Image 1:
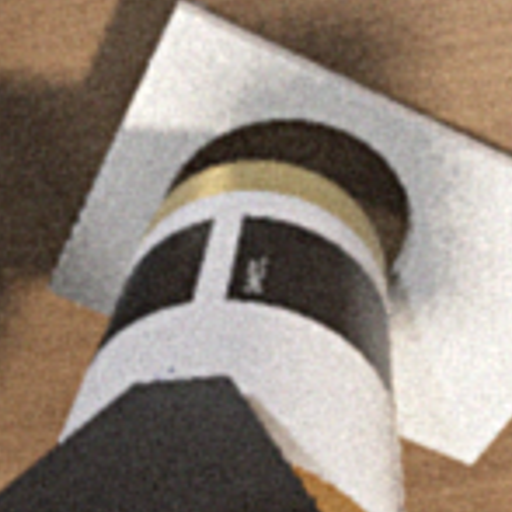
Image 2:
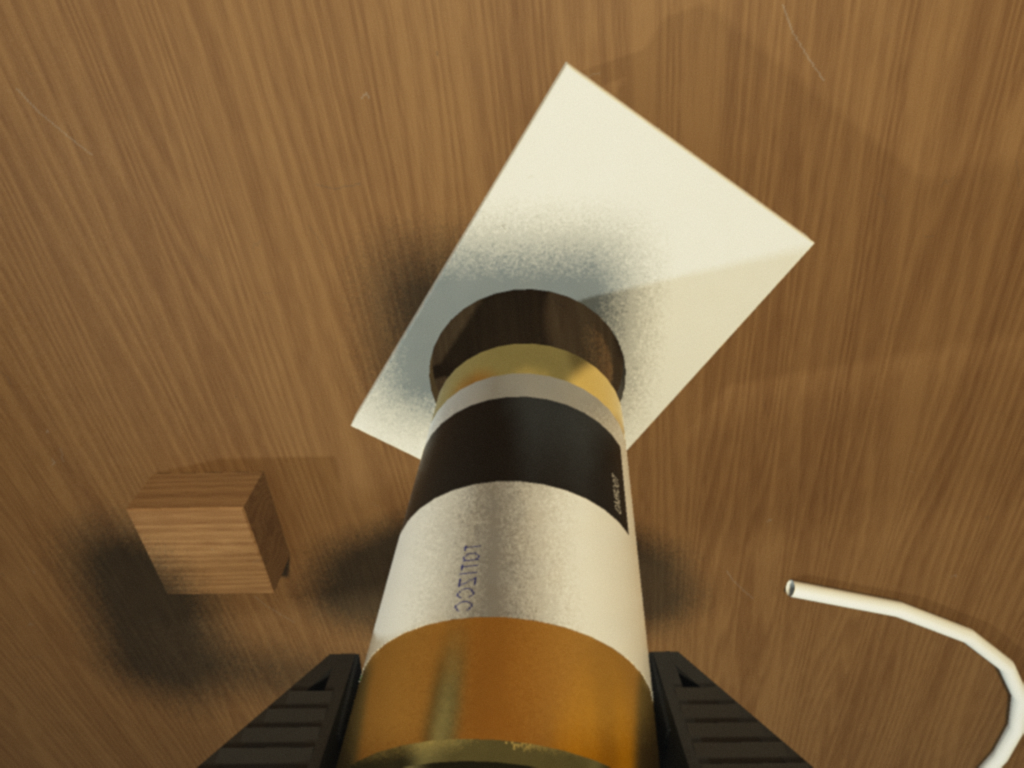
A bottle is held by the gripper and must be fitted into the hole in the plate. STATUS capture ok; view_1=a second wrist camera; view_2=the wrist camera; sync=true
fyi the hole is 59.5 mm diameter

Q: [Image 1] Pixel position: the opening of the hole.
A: (285, 234)

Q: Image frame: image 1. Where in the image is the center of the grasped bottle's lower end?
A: (261, 268)

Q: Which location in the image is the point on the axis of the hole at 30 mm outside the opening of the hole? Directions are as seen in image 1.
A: (286, 309)

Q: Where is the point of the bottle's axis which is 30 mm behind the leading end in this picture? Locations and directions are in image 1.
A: (249, 349)

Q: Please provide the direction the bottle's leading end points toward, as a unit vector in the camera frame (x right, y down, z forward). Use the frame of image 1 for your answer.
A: [0.11, -0.43, 0.90]

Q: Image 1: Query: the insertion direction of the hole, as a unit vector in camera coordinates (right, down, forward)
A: [0.04, -0.46, 0.89]

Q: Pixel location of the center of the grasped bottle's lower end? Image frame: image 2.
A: (528, 419)

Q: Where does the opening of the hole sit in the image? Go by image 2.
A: (527, 380)

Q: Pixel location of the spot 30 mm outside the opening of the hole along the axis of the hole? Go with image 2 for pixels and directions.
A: (525, 439)

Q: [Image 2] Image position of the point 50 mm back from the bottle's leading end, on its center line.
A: (517, 553)

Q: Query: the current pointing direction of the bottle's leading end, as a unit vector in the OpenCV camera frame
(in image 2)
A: [0.06, -0.59, 0.81]

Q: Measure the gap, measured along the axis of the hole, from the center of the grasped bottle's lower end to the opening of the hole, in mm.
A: 12.8 mm

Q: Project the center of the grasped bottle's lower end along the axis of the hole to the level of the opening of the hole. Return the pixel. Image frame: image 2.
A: (529, 395)

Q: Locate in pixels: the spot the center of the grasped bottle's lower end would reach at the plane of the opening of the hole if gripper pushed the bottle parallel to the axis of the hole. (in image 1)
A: (262, 238)

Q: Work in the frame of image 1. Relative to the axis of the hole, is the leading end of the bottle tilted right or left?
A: right

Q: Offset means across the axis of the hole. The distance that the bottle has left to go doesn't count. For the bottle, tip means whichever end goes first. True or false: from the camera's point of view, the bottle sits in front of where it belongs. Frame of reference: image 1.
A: False

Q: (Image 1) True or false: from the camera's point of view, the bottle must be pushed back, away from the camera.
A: False

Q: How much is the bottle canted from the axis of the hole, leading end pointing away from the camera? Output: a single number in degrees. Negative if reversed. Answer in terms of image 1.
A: 2

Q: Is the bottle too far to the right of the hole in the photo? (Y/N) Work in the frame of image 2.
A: Y

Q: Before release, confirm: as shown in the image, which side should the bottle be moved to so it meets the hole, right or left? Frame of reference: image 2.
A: Left
